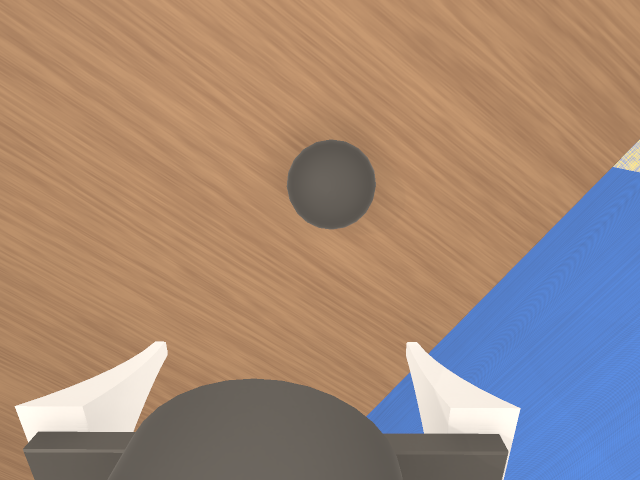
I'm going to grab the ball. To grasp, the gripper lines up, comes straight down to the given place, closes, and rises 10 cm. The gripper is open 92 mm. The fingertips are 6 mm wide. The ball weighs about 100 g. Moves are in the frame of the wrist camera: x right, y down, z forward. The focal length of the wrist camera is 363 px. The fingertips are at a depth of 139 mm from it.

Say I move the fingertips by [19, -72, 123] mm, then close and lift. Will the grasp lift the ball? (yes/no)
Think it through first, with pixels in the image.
Open fingertips: [264, 197] and [391, 197]
Their height above the table: 59 mm
Way in: clear.
The fingers overlap it by 10 mm from their tips.
They meet a corner or a slope.
That's too steep for friction to hold.
Answer: no

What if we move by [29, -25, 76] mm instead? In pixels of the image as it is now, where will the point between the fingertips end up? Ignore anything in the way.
[347, 267]

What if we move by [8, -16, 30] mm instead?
[309, 295]

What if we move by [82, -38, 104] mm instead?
[422, 244]
